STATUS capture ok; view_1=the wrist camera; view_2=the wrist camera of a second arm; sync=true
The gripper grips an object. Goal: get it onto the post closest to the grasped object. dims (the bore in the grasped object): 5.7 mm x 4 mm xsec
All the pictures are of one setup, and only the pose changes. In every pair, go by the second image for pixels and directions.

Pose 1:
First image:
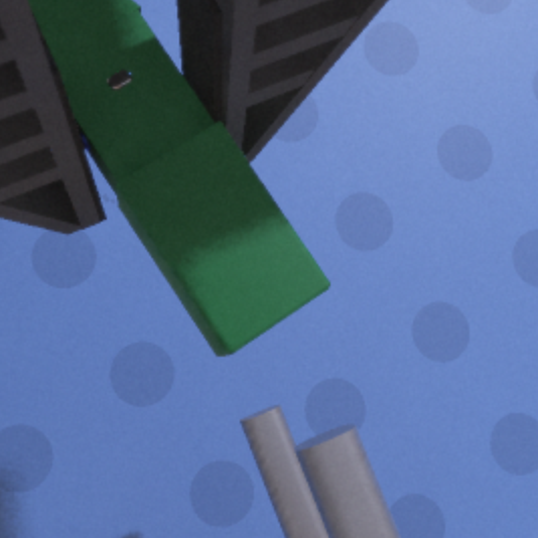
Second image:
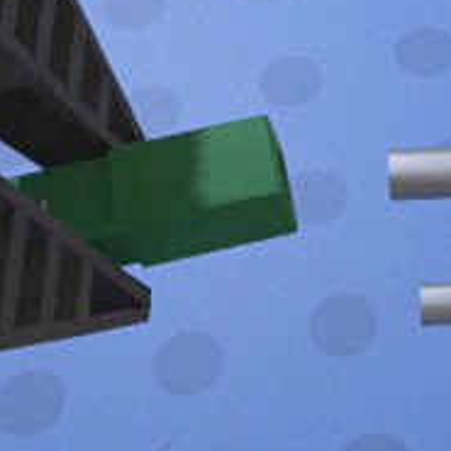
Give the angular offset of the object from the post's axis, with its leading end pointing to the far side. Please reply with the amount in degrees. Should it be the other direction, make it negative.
6

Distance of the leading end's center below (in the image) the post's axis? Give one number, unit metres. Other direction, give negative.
-0.0005

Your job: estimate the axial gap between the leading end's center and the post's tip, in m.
0.0102 m

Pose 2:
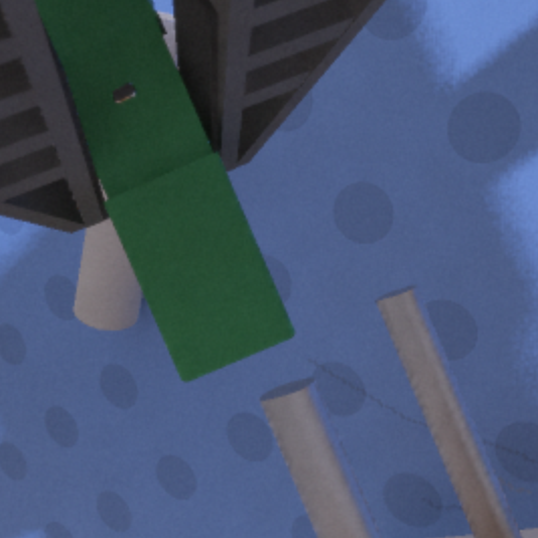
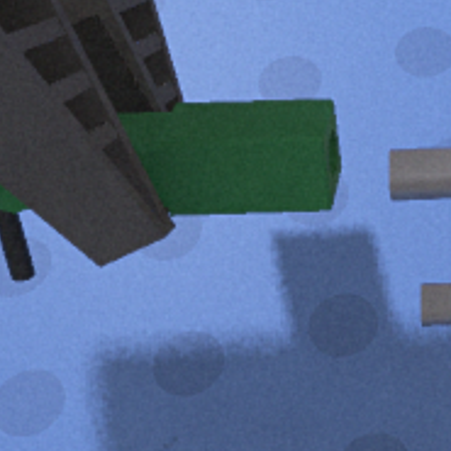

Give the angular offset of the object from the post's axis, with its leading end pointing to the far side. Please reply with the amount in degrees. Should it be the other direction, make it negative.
1

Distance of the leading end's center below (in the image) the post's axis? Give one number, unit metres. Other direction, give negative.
-0.0023

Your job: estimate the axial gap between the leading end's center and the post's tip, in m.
0.0051 m

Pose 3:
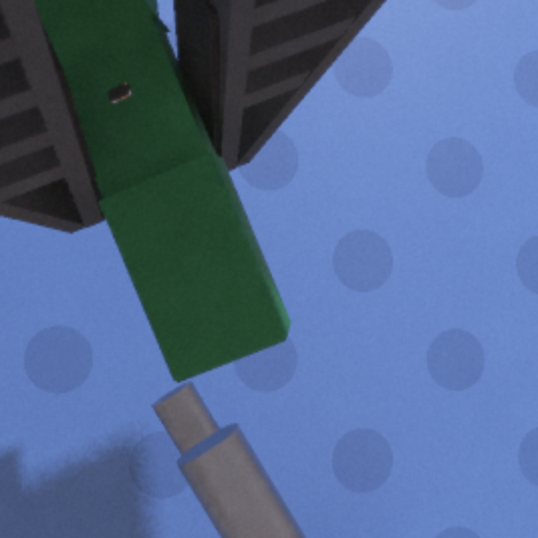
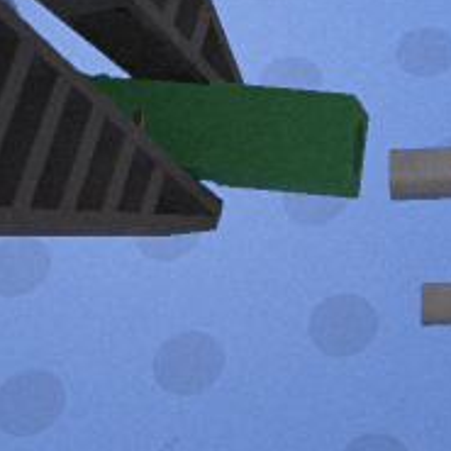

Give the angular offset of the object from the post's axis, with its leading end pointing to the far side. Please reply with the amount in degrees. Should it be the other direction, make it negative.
-4

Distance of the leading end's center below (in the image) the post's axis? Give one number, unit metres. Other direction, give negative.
-0.0029

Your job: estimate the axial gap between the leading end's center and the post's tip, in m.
0.0041 m

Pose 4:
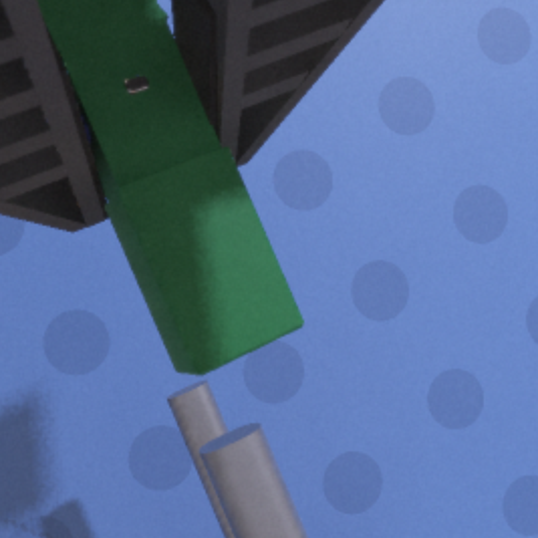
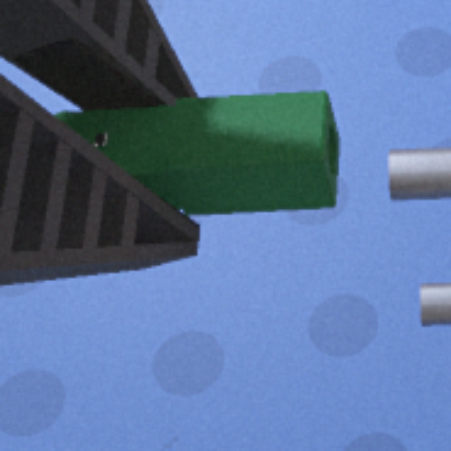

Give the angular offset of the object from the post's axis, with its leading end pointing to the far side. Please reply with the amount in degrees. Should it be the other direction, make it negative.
0

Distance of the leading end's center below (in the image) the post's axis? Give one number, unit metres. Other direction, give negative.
-0.0028

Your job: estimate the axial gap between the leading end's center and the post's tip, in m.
0.0061 m
